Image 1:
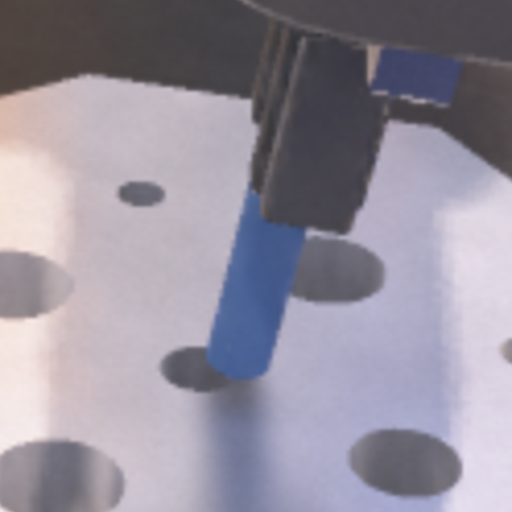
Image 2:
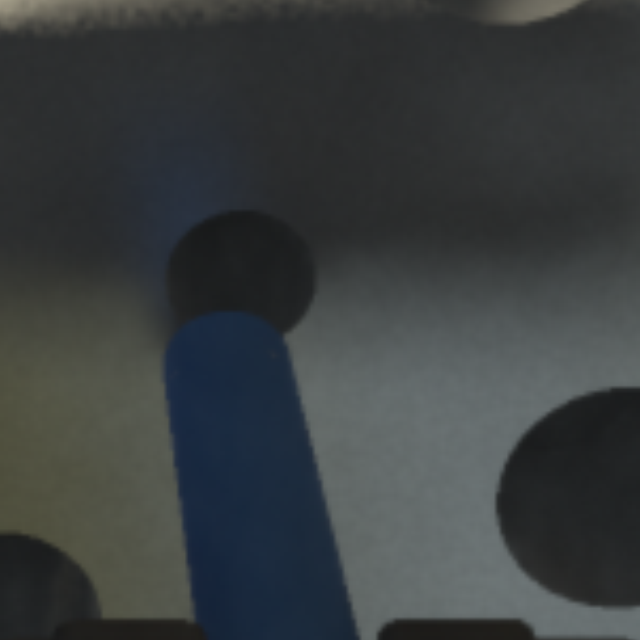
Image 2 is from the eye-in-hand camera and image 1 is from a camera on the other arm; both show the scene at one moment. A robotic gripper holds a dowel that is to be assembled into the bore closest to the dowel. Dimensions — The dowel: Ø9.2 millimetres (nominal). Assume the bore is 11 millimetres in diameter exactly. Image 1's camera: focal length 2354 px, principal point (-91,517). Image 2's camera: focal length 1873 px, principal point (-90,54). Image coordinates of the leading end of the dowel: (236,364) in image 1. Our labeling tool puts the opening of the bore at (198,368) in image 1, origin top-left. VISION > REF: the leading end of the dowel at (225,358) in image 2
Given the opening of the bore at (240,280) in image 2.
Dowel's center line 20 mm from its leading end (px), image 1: (267,245)
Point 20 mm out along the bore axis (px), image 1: (210,249)
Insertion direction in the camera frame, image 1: [-0.01, 0.78, 0.63]
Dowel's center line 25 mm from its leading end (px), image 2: (266,580)
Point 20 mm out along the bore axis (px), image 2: (273,405)
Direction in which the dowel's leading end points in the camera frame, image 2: [0.05, -0.39, 0.92]
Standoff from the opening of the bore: 2.2 mm
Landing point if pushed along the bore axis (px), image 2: (222,345)
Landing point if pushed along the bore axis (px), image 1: (235,377)
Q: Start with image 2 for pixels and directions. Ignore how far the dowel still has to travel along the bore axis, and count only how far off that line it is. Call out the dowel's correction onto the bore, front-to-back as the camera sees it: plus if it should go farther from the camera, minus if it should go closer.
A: -4.8 mm
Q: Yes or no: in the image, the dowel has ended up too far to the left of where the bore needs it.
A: Yes
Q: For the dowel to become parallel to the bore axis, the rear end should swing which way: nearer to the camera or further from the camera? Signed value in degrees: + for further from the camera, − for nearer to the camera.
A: -7
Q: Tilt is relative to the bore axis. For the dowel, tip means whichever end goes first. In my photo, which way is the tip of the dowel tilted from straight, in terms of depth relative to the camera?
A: Toward the camera
